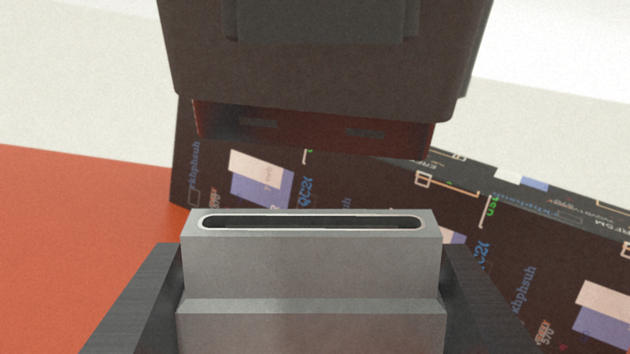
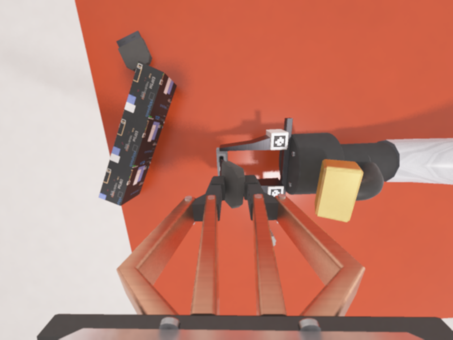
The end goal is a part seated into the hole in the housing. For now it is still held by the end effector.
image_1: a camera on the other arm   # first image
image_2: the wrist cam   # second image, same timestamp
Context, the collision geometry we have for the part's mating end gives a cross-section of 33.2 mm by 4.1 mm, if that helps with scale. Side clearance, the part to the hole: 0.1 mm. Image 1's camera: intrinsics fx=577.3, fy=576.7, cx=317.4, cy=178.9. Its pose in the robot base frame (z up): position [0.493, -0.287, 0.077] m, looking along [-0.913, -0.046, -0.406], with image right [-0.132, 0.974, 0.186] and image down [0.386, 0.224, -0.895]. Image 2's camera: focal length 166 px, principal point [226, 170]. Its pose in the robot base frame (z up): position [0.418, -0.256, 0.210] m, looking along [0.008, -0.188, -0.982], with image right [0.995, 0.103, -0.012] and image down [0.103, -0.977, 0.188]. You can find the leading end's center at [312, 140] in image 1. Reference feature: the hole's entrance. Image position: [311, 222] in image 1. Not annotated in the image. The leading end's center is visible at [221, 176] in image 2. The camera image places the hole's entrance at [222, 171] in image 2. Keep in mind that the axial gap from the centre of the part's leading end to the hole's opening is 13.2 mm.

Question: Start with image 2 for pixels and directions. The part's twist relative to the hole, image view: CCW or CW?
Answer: CW

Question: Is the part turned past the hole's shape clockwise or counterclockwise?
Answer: clockwise

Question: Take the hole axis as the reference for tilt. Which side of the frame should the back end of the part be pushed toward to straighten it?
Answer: Left

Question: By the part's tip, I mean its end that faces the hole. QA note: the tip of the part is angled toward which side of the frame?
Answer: Left

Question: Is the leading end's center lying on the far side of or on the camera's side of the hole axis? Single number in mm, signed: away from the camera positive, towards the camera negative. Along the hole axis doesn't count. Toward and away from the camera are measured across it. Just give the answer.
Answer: 0.0

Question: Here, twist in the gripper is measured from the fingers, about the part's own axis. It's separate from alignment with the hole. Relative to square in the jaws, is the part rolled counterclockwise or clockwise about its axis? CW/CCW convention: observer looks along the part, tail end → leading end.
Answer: Clockwise

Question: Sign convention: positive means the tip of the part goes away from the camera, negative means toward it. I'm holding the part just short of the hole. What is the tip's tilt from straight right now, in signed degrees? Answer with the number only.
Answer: 6.8

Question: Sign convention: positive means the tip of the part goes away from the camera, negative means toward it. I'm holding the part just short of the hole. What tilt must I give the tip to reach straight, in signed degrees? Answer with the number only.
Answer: -6.8
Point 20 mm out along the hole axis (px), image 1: [312, 94]
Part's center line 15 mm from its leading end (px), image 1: [315, 56]
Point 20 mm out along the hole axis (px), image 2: [220, 178]
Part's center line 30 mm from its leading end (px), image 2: [235, 187]
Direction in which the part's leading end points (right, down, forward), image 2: [-0.42, -0.29, 0.86]
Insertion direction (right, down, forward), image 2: [0.03, -0.36, 0.93]
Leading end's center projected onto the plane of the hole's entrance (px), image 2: [222, 171]
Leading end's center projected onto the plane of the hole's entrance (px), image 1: [311, 222]

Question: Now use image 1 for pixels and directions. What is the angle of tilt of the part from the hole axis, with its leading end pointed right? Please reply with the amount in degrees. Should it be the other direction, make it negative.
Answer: -1.3

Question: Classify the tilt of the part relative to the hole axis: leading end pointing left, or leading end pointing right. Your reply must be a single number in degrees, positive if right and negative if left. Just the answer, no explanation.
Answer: -1.3
